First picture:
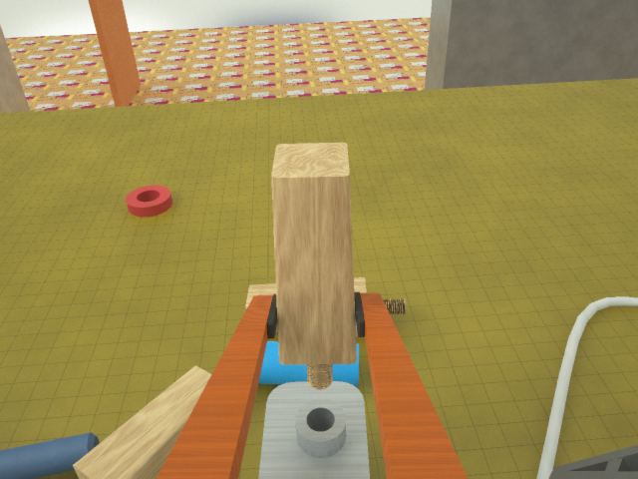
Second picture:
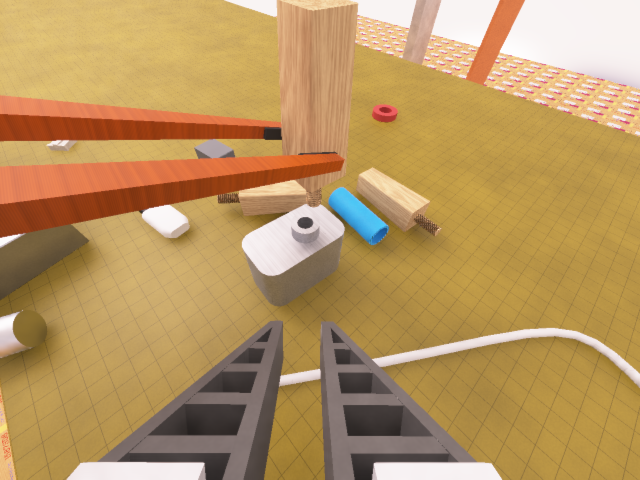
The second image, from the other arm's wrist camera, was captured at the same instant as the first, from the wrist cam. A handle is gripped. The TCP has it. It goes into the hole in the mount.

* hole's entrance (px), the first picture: [320, 419]
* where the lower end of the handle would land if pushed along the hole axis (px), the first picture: [321, 404]
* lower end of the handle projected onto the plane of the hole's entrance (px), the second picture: [313, 218]
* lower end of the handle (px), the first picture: [320, 380]
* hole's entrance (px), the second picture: [305, 222]
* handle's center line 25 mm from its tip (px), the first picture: [317, 321]
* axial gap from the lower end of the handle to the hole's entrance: 12 mm
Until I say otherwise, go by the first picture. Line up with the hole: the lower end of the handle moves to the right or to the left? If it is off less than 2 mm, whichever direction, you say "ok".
ok
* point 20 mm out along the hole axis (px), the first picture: [318, 376]
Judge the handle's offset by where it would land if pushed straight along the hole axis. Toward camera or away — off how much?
6 mm away from the camera.
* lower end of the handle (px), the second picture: [313, 202]
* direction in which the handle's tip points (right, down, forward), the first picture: [0.03, 0.82, 0.57]
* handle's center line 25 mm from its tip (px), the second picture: [314, 160]
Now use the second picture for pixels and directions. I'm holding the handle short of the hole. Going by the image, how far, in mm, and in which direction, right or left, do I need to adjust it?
4 mm, left
